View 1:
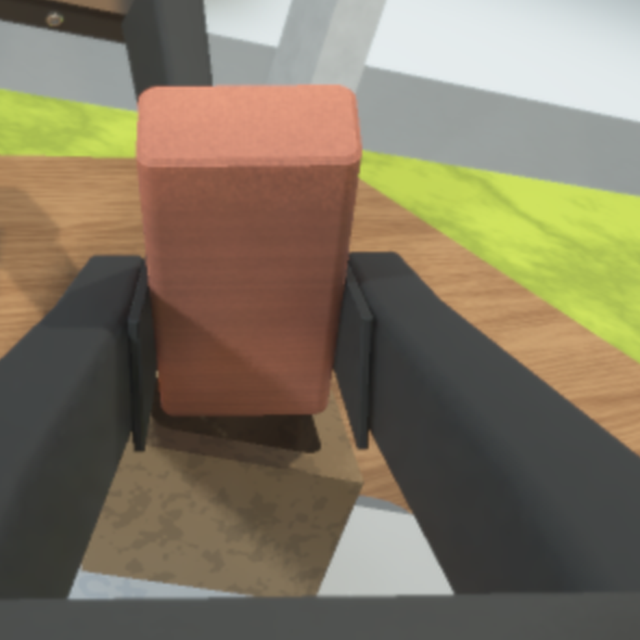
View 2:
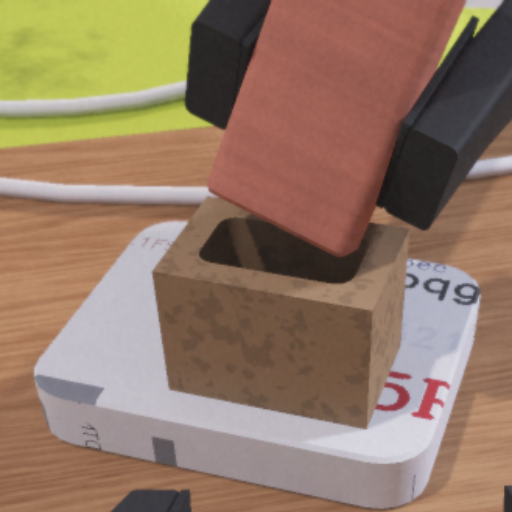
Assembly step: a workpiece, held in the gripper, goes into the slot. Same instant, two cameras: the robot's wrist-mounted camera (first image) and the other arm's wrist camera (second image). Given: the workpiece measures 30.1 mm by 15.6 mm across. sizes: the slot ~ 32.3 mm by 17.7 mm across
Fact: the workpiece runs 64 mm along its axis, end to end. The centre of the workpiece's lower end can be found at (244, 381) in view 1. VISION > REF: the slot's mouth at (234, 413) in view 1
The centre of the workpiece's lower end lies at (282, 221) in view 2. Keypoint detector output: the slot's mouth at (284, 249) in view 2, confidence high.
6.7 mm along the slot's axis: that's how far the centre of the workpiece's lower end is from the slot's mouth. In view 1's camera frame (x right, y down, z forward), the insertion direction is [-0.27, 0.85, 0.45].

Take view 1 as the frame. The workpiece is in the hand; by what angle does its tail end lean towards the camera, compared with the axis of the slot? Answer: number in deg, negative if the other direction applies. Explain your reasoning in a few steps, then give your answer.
If it were straight, the workpiece would be seen about 61° from end-on
It's seen about 33° from end-on
Its tail end leans 61 - 33 = 28° nearer to the camera, so its bottom points further from the camera
Final answer: 28

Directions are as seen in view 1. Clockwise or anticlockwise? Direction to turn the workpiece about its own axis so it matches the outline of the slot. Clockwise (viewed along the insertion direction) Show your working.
Across its bottom, its midline runs from (166, 382) to (321, 380)
Matched to the slot, that would run from (166, 383) to (321, 378)
So it's rolled about 2° clockwise
Final answer: anticlockwise

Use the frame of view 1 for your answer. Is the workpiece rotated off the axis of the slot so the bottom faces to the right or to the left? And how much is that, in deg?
10° right

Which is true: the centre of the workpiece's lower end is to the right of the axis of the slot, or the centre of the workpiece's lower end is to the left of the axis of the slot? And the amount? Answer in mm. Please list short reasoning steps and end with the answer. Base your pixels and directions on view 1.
Bottom at (244, 381), slot at (234, 413)
Gap along the axis ≈ 6.7 mm
Pushed straight in, it lands at (234, 410)
Its miss has a component of 1.7 px to the left
Scale that way ≈ 5.37 px/mm
Offset = 1.7 / 5.37 = 0.3 mm
Final answer: 0.3 mm left

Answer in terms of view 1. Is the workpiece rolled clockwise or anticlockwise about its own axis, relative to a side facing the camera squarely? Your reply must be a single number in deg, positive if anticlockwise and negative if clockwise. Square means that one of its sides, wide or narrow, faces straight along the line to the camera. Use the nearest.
2

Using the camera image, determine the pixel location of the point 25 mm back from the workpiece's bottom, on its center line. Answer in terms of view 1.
(245, 297)

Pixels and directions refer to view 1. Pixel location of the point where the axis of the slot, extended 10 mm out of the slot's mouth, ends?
(249, 368)

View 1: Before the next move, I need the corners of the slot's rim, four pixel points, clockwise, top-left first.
(148, 372), (308, 402), (324, 456), (152, 425)

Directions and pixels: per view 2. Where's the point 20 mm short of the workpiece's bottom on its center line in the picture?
(322, 119)

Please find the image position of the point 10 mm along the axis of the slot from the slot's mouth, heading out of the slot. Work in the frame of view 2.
(282, 203)

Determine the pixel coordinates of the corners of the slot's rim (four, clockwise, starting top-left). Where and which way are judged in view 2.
(224, 215), (372, 239), (349, 286), (193, 259)

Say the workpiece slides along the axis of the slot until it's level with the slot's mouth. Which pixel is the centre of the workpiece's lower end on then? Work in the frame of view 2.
(283, 251)
